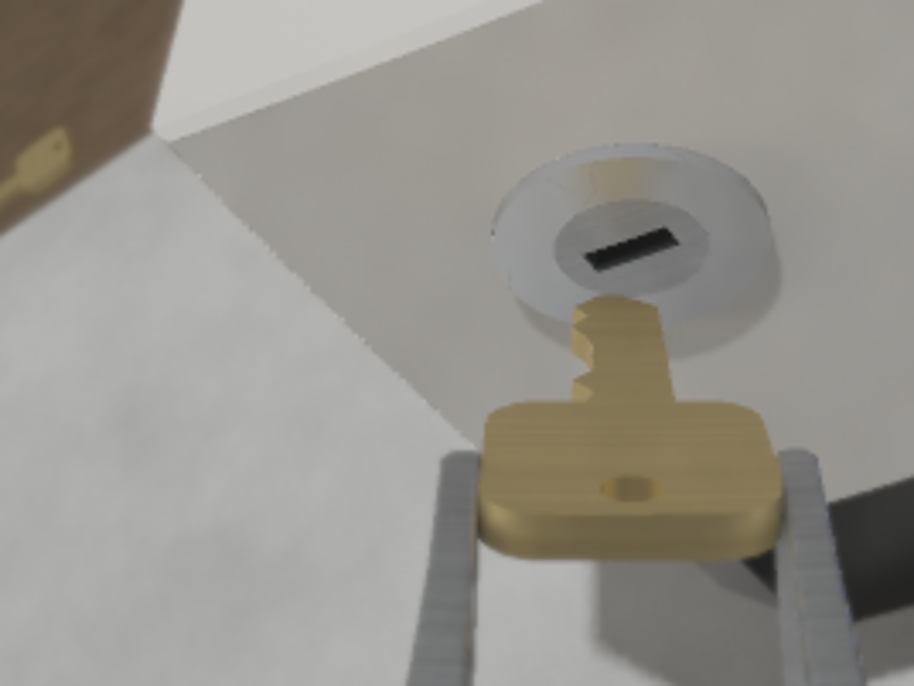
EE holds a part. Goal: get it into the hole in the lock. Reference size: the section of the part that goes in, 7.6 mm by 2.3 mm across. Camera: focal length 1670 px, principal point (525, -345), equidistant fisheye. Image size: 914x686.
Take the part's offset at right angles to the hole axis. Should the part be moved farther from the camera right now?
No
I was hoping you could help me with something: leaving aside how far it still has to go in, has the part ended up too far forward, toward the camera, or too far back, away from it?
back
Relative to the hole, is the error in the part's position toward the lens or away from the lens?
Away from the lens
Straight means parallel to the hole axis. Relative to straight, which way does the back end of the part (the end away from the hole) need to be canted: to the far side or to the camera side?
Far side
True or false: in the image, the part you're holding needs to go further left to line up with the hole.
False
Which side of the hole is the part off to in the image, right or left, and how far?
Left, 1.9 mm
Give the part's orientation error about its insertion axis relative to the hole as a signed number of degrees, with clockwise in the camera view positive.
29°
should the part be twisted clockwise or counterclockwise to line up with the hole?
counterclockwise
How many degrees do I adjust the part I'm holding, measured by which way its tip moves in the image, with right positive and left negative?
2°
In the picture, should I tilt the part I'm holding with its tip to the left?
No
